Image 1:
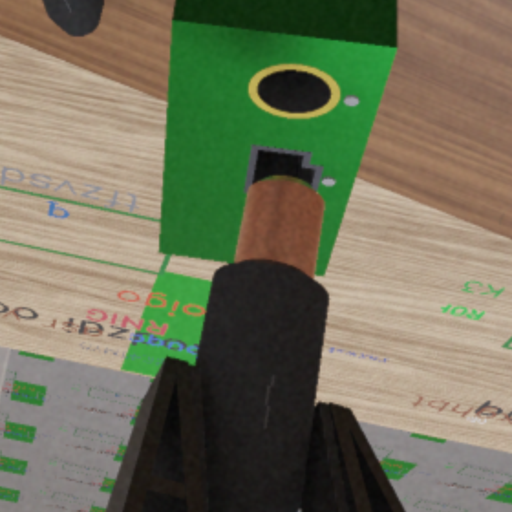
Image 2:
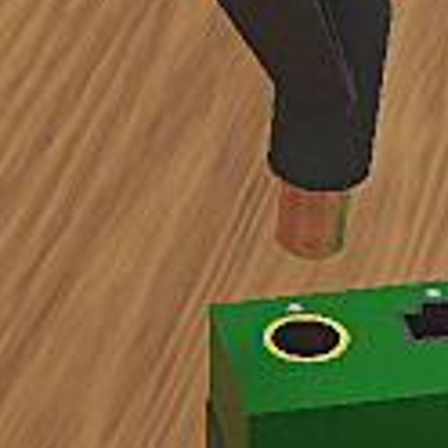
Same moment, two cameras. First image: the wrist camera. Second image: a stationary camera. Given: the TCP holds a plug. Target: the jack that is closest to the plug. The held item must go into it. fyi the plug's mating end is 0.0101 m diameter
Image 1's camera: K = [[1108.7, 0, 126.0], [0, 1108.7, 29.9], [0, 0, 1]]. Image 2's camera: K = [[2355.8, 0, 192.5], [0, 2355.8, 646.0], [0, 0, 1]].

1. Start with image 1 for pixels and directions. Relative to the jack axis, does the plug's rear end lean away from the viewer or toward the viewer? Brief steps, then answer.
Tip at (287, 189)
30 mm back along its center line: (248, 417)
If it were straight, that would be at (270, 416)
The difference has a component of 5.1 px away from the viewer
At about 3.16 px/mm, that's 5.1 / 3.16 = 1.6 mm
Its rear end leans asin(1.6 / 30) = 3° that way, so its tip points toward the viewer
Answer: Away
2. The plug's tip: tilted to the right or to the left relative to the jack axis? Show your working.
Tip at (287, 189)
30 mm back along its center line: (248, 417)
If it were straight, that would be at (270, 416)
The difference has a component of 22.2 px to the left
At about 8.83 px/mm, that's 22.2 / 8.83 = 2.5 mm
Its rear end leans asin(2.5 / 30) = 5° that way, so its tip points to the right
Answer: Right
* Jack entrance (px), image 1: (294, 91)
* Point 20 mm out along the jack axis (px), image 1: (284, 217)
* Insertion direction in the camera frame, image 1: [0.15, -0.77, 0.62]
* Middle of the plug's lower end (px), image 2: (308, 245)
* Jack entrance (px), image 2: (305, 338)
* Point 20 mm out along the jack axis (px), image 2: (309, 220)
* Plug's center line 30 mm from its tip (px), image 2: (331, 61)
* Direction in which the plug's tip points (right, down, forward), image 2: [-0.07, 0.71, 0.70]
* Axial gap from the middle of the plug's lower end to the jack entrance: 15.7 mm
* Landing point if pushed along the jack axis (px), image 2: (305, 337)
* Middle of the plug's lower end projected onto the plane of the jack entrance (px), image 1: (294, 92)
